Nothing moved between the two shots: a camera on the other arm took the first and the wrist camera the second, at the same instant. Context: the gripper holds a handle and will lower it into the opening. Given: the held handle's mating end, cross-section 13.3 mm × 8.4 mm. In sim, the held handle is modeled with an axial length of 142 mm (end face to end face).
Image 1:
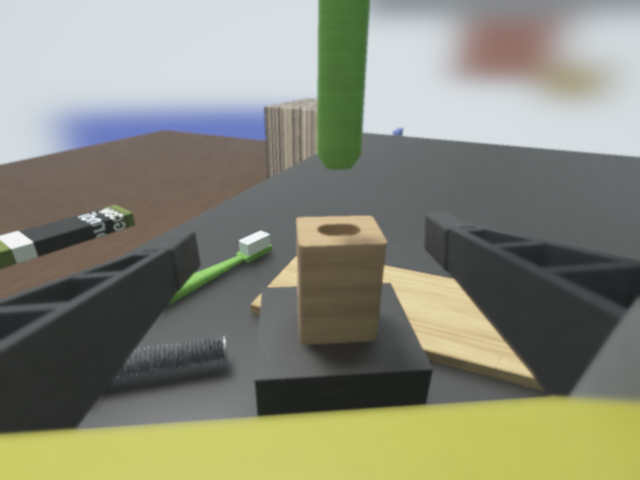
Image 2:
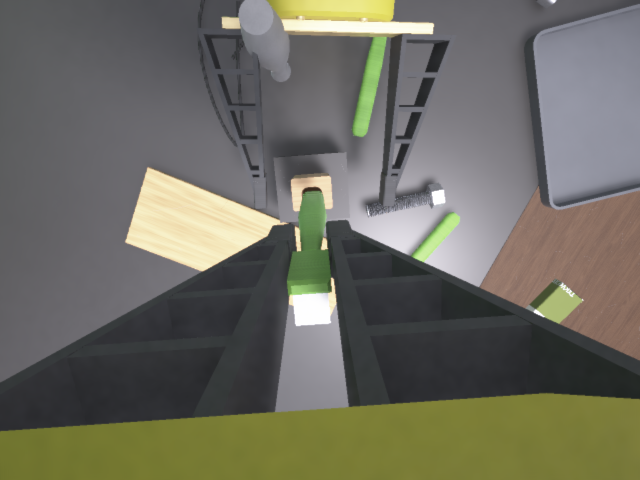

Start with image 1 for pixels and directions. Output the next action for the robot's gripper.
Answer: Move the handle 0.9 mm right and 0.6 mm to the far side. Then push it straight in.
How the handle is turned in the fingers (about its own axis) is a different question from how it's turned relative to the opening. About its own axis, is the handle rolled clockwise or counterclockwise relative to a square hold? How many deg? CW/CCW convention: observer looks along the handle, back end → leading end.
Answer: 0°
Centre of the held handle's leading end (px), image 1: (338, 167)
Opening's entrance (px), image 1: (338, 229)
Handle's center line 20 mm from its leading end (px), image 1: (340, 96)
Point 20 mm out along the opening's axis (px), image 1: (341, 168)
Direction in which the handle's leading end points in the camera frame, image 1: [-0.01, 0.91, 0.41]
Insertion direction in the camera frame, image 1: [-0.02, 0.90, 0.44]
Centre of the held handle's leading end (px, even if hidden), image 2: (313, 196)
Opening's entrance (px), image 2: (311, 193)
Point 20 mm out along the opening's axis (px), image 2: (311, 197)
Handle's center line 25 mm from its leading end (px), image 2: (312, 204)
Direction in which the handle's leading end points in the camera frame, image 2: [-0.01, -0.27, 0.96]
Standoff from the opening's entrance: 20.5 mm
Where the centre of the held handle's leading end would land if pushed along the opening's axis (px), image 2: (313, 193)
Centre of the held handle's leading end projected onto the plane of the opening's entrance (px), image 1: (336, 230)
